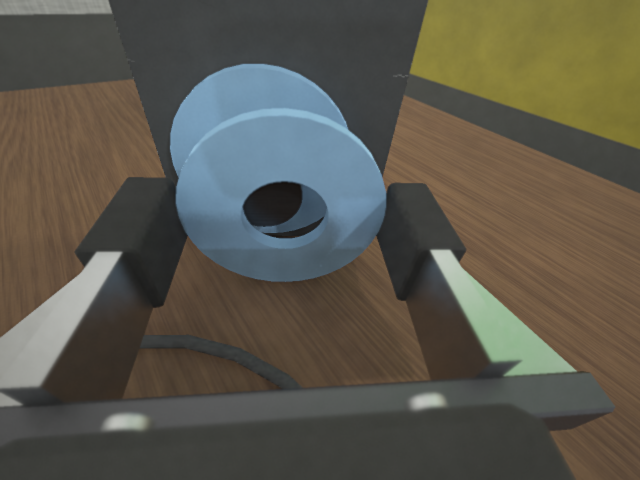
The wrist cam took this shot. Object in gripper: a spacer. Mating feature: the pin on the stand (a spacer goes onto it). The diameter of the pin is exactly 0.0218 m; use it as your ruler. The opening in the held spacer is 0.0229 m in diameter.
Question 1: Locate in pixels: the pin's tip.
(261, 196)
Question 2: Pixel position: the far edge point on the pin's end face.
(260, 226)
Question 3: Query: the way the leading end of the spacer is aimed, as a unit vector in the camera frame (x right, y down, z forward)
[-0.09, -0.69, 0.72]
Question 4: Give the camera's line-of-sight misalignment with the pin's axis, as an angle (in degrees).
36°
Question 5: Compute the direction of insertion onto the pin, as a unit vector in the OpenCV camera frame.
[-0.06, -0.69, 0.72]
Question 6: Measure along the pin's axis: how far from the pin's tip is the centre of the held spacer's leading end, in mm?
0.7 mm
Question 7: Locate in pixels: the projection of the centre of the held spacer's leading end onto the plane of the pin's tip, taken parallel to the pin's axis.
(285, 206)
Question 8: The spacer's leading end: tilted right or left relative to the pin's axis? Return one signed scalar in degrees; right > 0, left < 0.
-1
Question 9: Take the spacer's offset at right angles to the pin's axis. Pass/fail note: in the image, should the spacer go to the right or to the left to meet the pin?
To the left
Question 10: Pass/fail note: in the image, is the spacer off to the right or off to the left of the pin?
Off to the right
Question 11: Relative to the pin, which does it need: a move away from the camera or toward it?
toward
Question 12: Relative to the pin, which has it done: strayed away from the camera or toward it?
away
